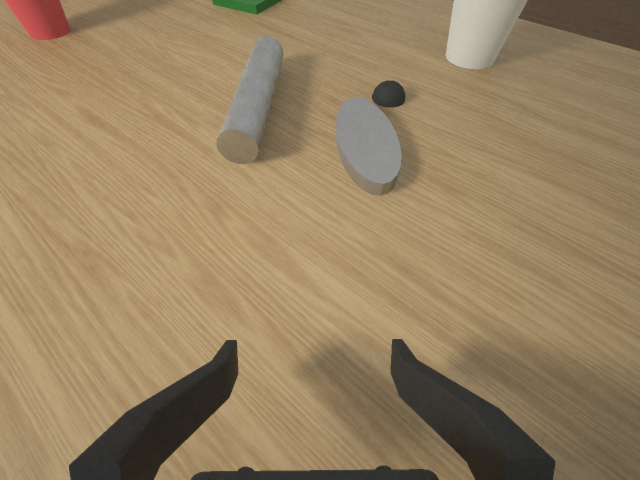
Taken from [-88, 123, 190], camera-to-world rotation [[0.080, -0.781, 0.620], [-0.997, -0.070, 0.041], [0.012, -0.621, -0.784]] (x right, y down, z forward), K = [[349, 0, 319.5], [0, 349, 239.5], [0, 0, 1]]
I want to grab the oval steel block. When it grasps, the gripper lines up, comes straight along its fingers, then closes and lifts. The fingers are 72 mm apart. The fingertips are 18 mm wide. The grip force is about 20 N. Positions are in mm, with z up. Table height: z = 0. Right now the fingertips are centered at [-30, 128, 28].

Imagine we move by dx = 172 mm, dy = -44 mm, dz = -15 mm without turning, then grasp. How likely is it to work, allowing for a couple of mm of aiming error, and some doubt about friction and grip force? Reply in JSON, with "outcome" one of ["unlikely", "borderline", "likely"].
{"outcome": "borderline"}

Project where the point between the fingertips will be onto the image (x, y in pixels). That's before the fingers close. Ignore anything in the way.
[388, 157]

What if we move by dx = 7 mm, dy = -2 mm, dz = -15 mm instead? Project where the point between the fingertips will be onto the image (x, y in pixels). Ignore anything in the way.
[319, 354]

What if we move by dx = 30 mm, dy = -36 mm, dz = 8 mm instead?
[391, 298]

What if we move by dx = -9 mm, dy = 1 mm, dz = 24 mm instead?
[309, 358]
